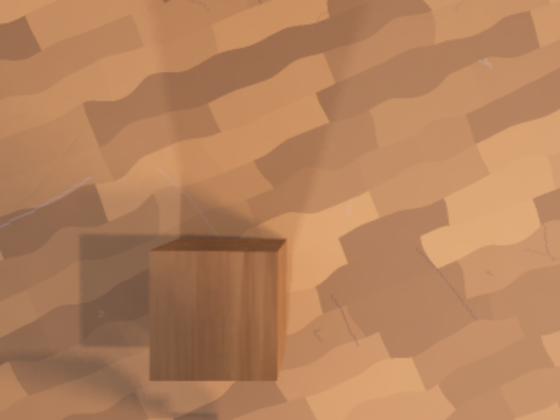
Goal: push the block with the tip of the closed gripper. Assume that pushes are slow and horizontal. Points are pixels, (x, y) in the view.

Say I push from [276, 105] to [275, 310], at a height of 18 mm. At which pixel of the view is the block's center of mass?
[224, 303]

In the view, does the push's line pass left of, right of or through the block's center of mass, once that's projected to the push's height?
Right of it

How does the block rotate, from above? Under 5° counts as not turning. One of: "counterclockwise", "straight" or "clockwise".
clockwise
